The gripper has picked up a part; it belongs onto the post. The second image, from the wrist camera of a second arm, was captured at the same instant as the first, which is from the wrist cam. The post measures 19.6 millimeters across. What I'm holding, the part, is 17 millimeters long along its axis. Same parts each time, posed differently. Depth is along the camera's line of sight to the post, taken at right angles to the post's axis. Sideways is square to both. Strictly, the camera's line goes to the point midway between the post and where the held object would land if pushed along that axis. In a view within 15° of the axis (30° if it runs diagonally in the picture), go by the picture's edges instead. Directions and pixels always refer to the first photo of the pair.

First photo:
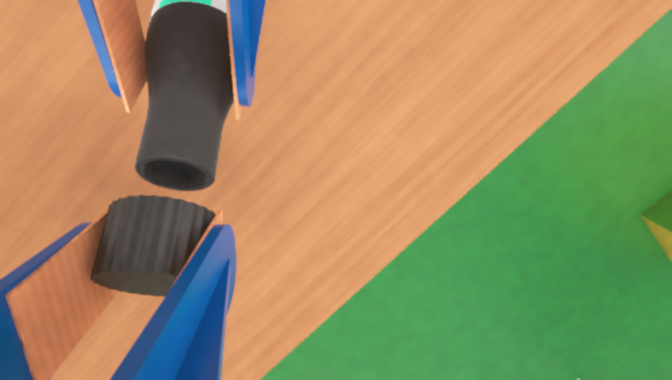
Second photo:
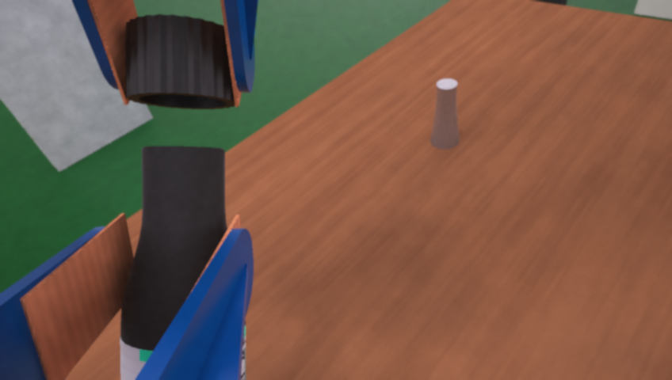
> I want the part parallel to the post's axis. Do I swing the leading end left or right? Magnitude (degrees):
0°

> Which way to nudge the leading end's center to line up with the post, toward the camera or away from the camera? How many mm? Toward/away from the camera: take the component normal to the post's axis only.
0.0 mm

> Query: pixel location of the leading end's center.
[167, 217]

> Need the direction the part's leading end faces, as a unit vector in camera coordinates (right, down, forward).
[0.01, -0.90, 0.43]

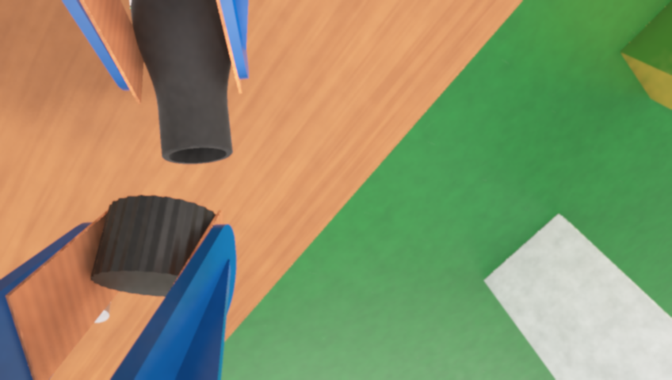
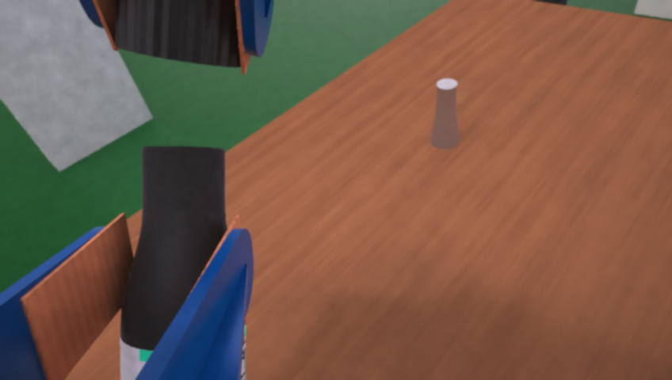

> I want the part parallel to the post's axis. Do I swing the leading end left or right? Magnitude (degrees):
left, 13°

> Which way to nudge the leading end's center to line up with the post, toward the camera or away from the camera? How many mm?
away, 13.4 mm

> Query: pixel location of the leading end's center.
[167, 217]

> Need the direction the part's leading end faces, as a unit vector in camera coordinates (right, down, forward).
[0.01, -0.90, 0.43]
